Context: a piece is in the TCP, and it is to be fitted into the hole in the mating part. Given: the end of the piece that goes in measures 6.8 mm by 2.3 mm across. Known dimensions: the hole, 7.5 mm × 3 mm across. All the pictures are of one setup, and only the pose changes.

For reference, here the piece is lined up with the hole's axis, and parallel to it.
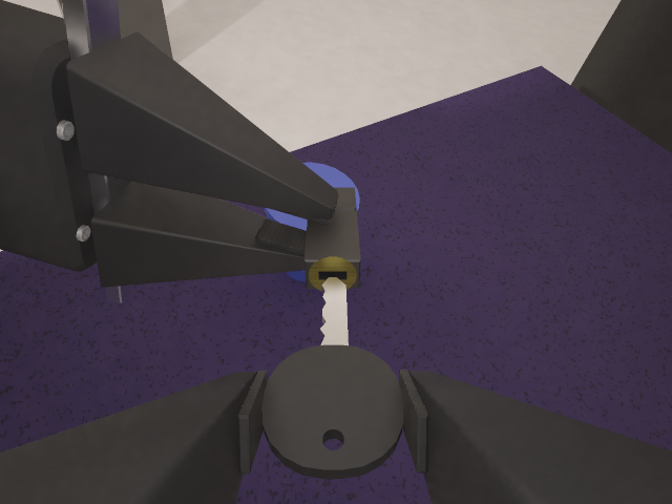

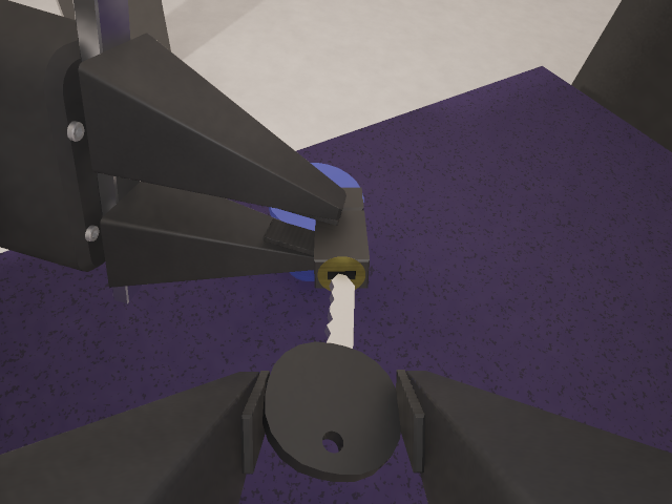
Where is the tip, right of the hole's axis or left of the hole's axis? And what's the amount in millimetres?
0.1 mm left

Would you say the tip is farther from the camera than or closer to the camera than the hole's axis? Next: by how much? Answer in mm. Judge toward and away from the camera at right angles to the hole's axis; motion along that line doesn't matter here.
1.6 mm closer

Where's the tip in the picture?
(341, 277)

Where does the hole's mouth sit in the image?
(341, 275)

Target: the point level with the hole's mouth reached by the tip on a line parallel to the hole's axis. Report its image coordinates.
(340, 270)

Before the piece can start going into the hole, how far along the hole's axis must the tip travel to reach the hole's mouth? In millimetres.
2.7 mm

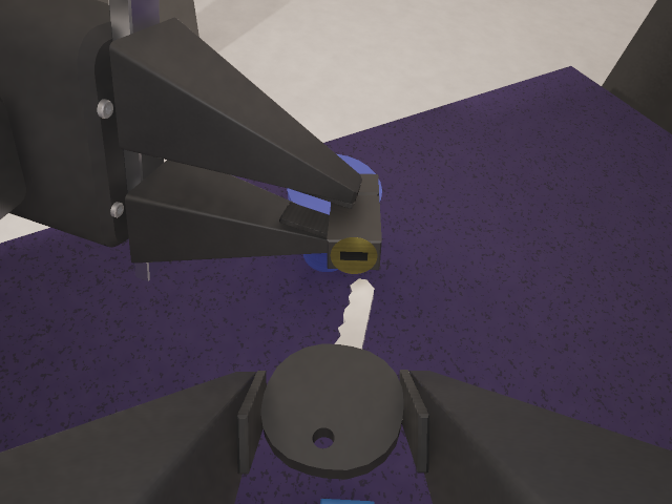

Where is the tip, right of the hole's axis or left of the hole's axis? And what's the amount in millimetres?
2.5 mm right

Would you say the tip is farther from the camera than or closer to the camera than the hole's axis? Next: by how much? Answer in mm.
2.2 mm farther

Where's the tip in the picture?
(362, 282)

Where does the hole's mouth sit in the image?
(353, 256)

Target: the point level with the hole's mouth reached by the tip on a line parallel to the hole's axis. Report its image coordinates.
(362, 262)

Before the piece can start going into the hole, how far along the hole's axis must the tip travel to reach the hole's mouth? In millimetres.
8.2 mm

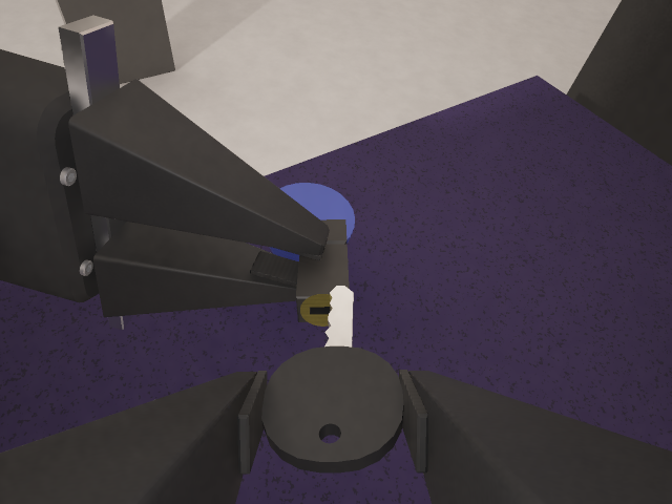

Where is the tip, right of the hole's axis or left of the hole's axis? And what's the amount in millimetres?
4.8 mm right

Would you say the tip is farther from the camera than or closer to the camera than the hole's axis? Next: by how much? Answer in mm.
8.4 mm closer

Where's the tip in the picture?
(340, 289)

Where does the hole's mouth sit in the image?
(323, 310)

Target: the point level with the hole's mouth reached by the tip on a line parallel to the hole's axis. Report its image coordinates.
(340, 288)

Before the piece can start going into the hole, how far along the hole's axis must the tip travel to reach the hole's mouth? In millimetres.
0.3 mm

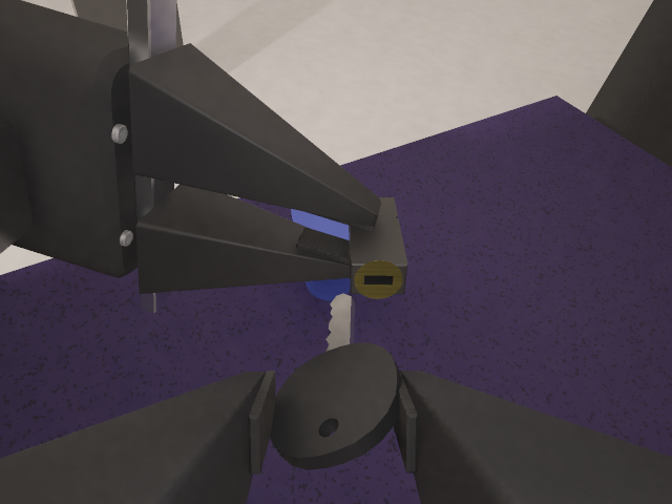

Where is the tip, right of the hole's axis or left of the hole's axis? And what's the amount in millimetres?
10.0 mm left

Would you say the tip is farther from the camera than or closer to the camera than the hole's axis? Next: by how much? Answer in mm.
5.2 mm farther

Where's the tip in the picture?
(341, 297)

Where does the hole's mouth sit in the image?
(378, 280)

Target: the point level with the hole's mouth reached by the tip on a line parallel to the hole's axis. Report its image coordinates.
(341, 297)

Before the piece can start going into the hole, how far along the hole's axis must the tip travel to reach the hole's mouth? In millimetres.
0.3 mm

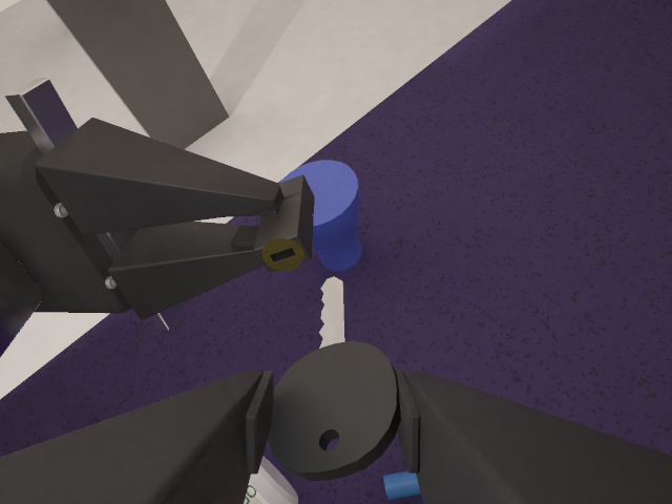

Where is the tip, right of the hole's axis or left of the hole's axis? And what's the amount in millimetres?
14.4 mm right

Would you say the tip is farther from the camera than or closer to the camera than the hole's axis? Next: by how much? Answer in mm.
8.2 mm closer

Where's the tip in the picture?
(332, 280)

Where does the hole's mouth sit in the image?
(282, 254)

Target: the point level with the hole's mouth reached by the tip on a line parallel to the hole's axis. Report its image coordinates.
(332, 236)

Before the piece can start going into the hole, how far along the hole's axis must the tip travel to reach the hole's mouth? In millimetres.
19.6 mm

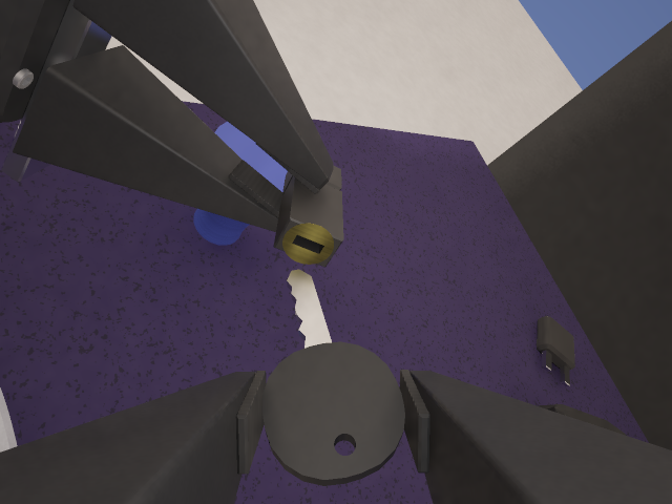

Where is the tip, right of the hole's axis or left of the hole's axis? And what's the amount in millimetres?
2.6 mm left

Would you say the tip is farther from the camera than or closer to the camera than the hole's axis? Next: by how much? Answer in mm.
7.1 mm farther

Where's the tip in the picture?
(295, 273)

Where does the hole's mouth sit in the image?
(308, 244)

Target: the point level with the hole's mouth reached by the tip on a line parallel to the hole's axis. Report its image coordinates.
(296, 265)

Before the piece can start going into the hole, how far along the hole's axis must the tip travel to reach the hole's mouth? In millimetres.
3.0 mm

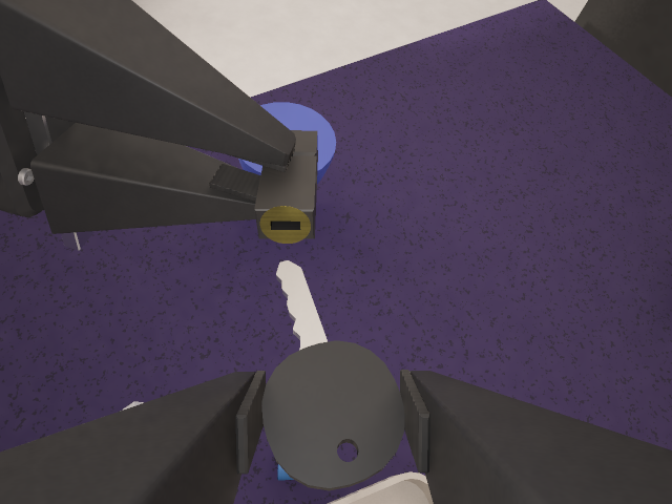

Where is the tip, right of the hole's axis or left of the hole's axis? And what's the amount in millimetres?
0.7 mm right

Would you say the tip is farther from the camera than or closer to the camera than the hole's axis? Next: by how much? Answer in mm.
3.3 mm farther

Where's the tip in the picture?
(284, 263)

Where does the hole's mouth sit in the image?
(285, 225)

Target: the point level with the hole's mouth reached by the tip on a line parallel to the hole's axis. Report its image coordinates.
(287, 235)

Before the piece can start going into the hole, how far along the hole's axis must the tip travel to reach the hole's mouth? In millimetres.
10.1 mm
